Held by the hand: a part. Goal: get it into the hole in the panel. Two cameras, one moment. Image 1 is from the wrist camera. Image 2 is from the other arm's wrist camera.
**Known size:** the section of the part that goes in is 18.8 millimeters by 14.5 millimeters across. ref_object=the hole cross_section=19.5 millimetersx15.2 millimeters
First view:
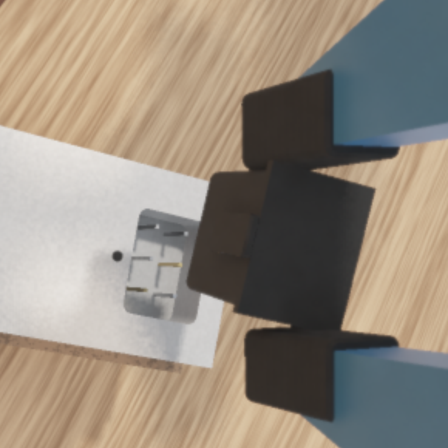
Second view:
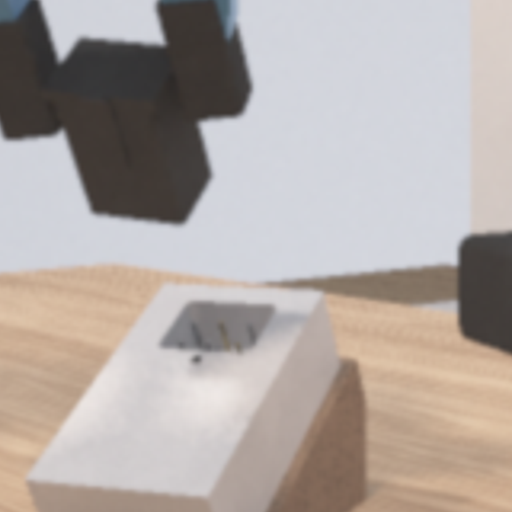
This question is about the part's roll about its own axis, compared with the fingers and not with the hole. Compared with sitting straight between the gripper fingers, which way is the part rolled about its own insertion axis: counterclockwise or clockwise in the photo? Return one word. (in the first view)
clockwise
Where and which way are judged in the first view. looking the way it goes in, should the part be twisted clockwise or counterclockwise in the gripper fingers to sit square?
counterclockwise
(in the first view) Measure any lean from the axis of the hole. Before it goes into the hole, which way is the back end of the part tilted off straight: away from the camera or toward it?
The back end is tilted 10° toward the camera.
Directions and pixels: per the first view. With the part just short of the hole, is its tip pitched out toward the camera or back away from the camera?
Back away from the camera
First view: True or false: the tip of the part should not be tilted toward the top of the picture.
True
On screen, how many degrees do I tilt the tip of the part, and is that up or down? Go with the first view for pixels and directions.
4°, down
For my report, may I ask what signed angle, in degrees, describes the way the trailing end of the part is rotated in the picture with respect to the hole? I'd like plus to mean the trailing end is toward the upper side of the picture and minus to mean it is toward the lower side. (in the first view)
-4°
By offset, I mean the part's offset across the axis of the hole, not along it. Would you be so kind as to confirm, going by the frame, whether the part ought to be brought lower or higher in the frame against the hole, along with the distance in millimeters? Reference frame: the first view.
Lower, 5 mm
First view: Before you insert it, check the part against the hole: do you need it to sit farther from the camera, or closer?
Farther
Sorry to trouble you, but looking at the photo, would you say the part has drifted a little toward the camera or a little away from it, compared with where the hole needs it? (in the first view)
toward
